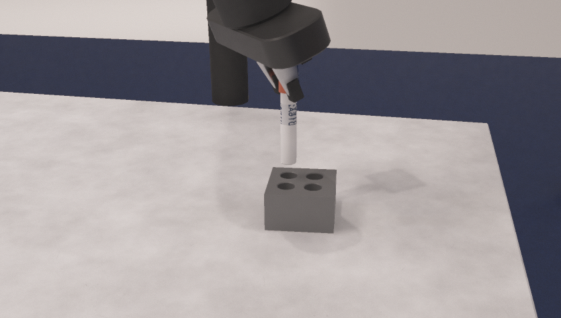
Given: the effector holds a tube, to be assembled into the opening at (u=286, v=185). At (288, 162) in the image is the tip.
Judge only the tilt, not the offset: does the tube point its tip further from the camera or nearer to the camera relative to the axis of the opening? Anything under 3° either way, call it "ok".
ok
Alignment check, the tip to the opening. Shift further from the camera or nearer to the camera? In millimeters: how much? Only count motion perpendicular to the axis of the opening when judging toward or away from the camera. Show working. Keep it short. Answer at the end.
Tip at (288, 162), opening at (286, 185)
Gap along the axis ≈ 16.4 mm
Pushed straight in, it lands at (288, 178)
Its miss has a component of 6.8 px further from the camera
Scale that way ≈ 0.45 px/mm
Offset = 6.8 / 0.45 = 15.1 mm
So: nearer, 15.1 mm
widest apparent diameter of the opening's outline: 18 px
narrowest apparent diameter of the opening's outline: 7 px
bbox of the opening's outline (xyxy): [277, 182, 295, 189]
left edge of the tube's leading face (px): (281, 162)
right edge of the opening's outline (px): (295, 185)
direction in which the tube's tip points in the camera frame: [0.00, 0.93, 0.37]
